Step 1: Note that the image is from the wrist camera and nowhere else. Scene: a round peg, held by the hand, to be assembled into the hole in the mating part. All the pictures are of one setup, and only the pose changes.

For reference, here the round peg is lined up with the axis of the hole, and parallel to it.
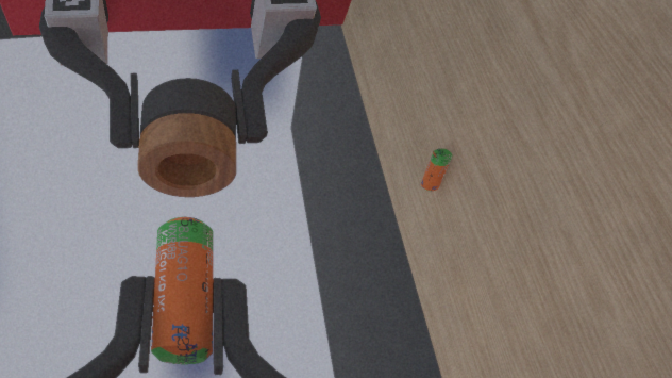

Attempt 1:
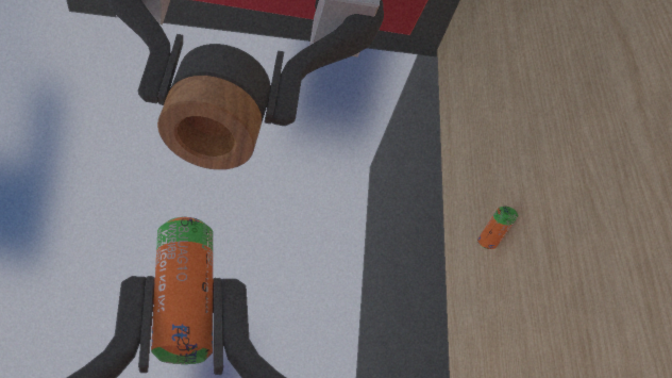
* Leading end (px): (185, 226)

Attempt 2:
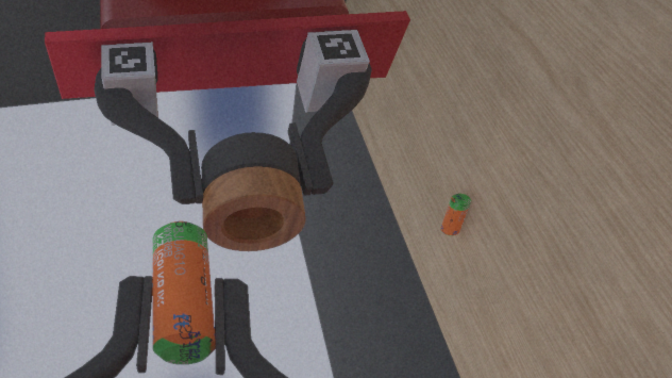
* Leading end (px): (179, 234)

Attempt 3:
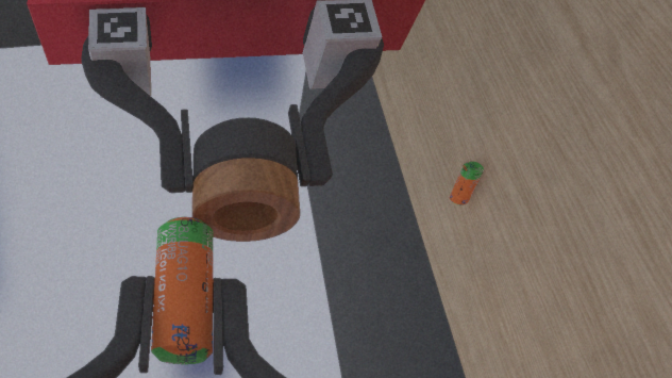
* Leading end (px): (185, 226)
